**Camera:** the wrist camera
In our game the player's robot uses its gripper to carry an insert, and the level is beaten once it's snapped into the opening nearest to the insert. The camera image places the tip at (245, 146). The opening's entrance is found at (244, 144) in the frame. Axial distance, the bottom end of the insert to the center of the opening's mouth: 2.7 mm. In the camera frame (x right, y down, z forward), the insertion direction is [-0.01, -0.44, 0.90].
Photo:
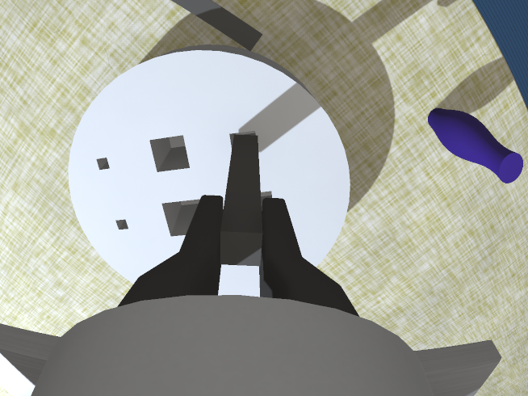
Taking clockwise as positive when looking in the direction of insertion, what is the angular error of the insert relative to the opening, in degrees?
10°
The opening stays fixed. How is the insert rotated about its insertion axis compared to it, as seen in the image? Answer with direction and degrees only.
clockwise 10 degrees
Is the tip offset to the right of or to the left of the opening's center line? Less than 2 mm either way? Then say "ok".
ok
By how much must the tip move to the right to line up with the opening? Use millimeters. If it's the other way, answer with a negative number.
-1
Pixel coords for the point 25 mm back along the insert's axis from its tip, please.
(244, 165)
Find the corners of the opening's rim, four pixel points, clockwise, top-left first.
(229, 133), (255, 130), (258, 154), (233, 157)
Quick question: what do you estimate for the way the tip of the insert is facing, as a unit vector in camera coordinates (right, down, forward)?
[-0.01, -0.44, 0.90]
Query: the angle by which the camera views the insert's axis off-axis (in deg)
20
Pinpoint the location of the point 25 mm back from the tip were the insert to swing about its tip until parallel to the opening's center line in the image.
(244, 165)
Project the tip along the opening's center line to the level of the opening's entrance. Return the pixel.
(245, 144)
